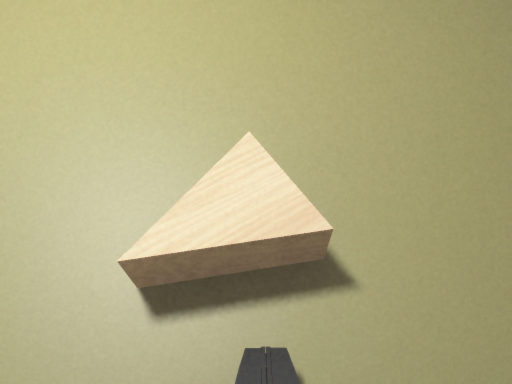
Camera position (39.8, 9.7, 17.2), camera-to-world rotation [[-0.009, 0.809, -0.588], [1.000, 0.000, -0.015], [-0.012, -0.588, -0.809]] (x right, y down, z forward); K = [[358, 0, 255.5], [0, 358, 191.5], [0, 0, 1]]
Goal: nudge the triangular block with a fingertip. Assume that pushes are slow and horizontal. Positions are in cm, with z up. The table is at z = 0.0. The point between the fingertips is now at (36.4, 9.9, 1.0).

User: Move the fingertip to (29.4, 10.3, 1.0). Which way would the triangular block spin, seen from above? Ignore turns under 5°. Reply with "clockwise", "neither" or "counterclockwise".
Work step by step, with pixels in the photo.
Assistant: The push goes from (265, 354) to (272, 214).
In the photo, it goes mostly up.
The center of mass is at (237, 218). Projected to the push's height, it's at (238, 223).
The push's line passes right of the center of mass.
Pushing up, right of the center of mass, turns it counterclockwise.
Answer: counterclockwise
